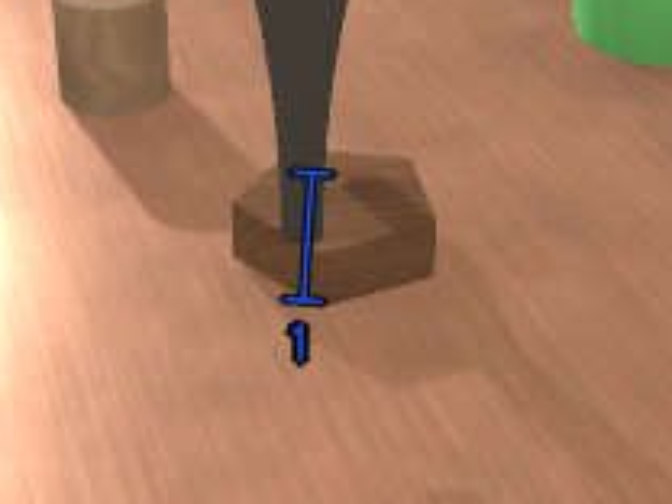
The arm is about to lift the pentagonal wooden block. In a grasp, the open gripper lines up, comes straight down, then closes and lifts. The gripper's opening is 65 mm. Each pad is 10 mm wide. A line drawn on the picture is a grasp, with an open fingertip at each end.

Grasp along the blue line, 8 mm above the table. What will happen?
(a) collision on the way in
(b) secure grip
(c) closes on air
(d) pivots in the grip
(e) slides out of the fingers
b
